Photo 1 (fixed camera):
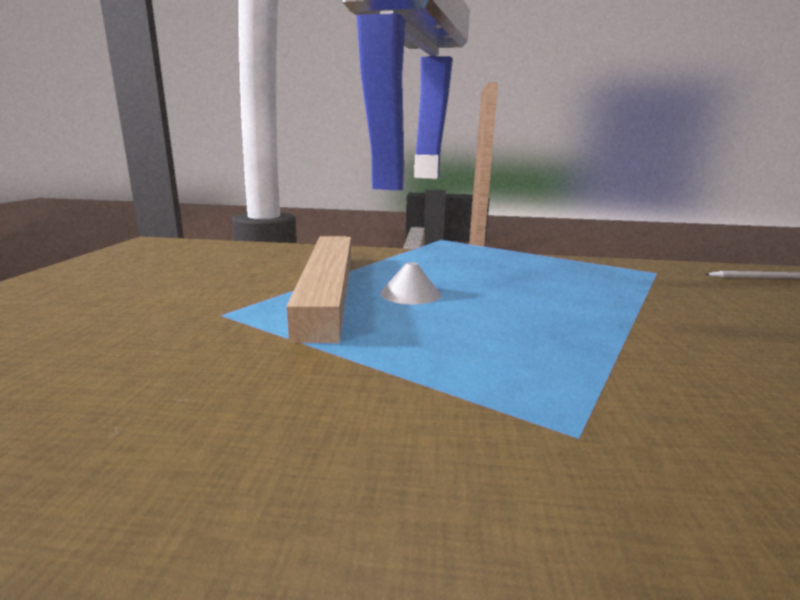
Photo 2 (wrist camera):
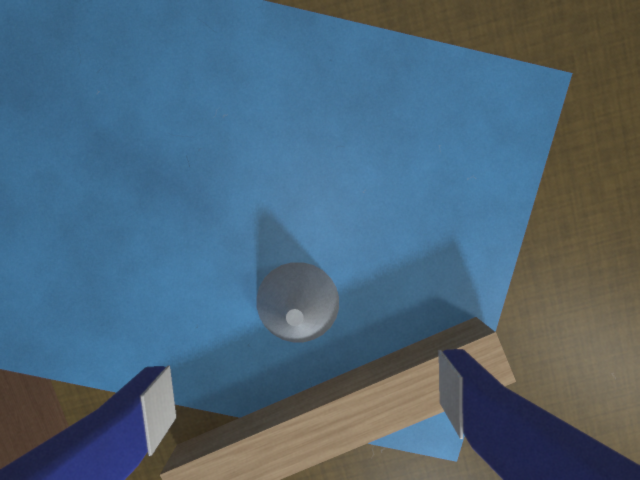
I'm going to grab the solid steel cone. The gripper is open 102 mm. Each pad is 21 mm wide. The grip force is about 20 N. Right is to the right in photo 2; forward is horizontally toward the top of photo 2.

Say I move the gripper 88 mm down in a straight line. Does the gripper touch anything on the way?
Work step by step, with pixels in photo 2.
Path of the gripper's tip: (305, 384) to (311, 309)
Height above the table: 99 mm to 11 mm
Nothing is in the way.
Answer: No
